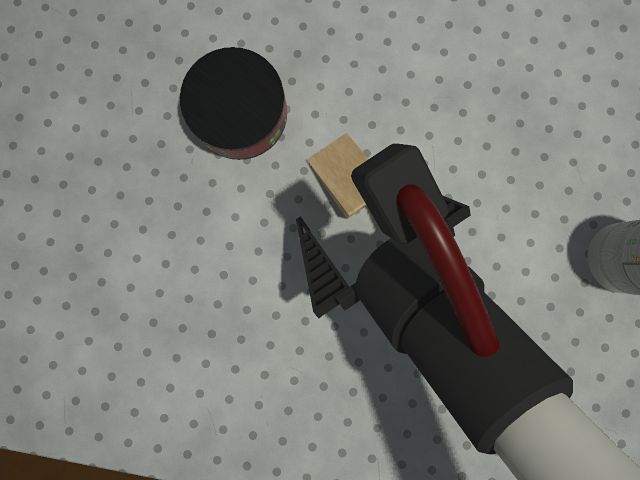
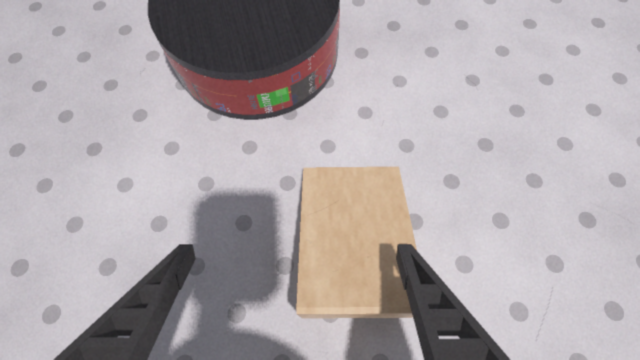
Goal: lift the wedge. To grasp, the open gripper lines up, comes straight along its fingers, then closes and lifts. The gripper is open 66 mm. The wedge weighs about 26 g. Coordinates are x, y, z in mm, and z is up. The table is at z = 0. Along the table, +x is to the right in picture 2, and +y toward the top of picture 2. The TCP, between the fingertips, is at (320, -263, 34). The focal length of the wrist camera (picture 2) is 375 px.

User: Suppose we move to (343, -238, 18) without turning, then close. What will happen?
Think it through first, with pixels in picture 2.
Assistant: Open fingertips: (275, 197) and (445, 197)
Their height above the table: 18 mm
Way in: clear.
Between the pads: nothing. They close 4 mm to the side of it.
Answer: The fingers miss it, and close on air.

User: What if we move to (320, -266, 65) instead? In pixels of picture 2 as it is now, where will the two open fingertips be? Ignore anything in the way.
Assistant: (151, 236) and (419, 236)

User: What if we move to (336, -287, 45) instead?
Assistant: (227, 330) and (469, 330)

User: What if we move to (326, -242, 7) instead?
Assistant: (236, 214) and (396, 214)
